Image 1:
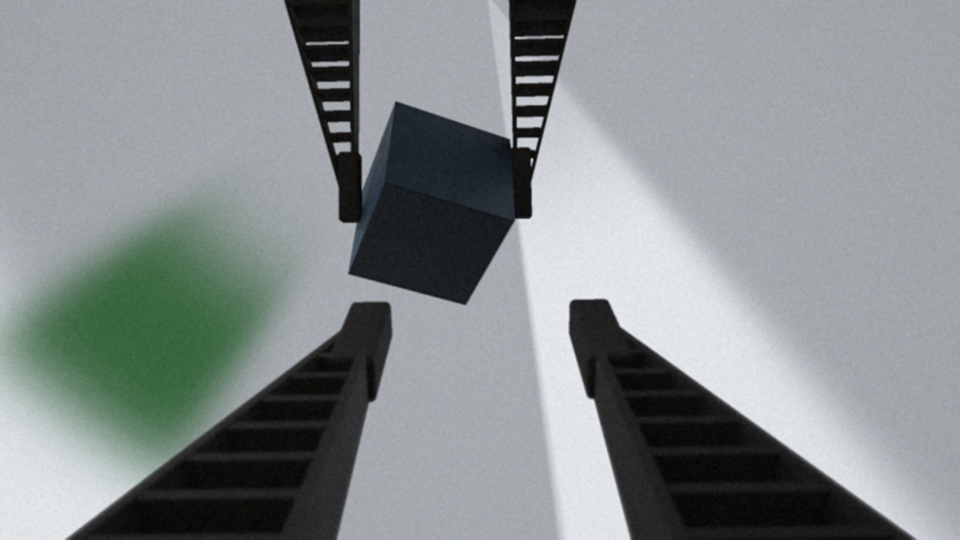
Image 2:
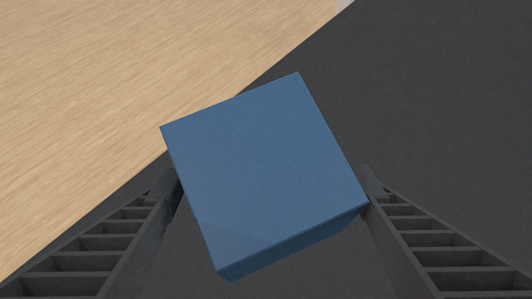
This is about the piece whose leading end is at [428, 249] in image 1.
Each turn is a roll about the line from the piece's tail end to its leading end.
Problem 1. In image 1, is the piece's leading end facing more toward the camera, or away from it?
toward

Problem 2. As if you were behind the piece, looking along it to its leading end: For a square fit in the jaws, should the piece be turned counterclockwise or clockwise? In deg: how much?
clockwise, 23 deg
